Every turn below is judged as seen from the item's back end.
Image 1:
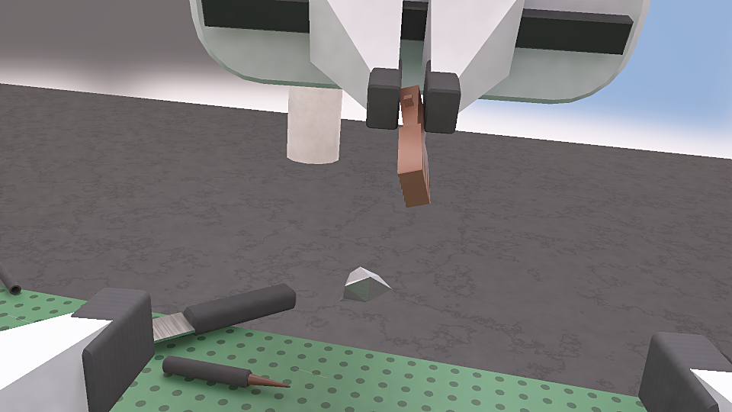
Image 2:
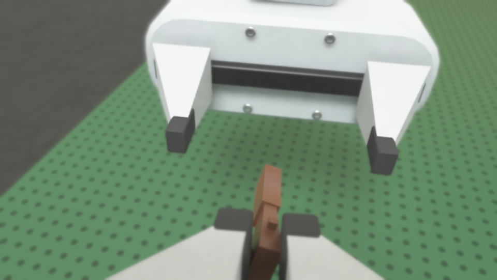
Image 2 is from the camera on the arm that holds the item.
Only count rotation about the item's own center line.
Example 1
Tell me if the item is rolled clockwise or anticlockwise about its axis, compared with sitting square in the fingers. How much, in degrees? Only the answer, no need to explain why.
17° clockwise
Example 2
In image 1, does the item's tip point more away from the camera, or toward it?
Toward
